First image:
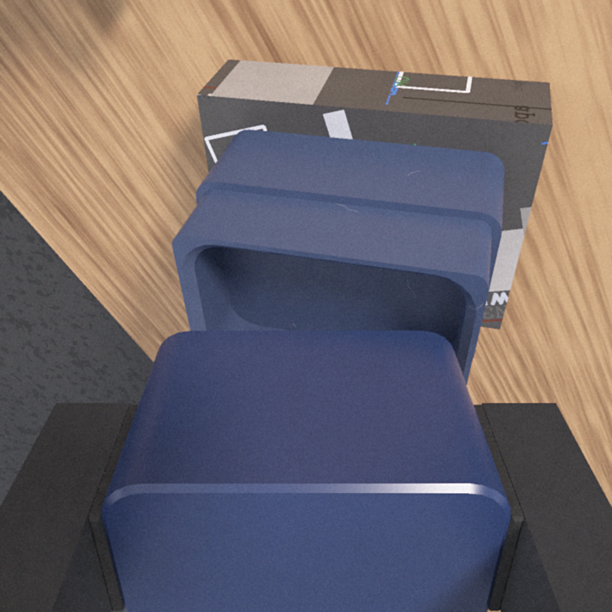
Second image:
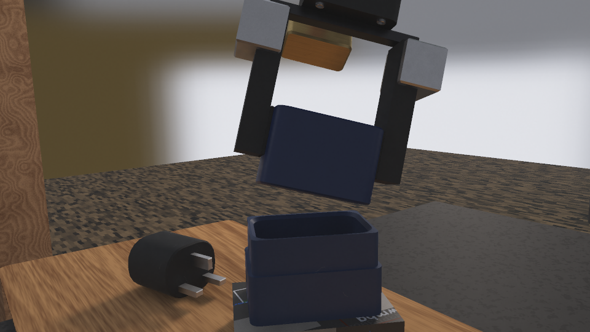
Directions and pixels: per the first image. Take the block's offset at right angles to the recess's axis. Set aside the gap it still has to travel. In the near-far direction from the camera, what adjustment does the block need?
Move it nearer the camera.
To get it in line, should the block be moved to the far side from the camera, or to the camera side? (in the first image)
To the camera side, 3.2 mm.
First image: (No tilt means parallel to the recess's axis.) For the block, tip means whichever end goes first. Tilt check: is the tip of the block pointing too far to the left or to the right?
left
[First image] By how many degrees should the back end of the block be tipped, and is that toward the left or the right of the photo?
11°, toward the left.
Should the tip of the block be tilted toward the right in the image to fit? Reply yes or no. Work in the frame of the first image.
yes
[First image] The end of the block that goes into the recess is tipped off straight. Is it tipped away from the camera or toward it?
away
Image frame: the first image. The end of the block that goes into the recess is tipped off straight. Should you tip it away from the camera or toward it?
toward
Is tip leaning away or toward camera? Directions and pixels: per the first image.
away
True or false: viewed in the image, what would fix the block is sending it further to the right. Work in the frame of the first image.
False
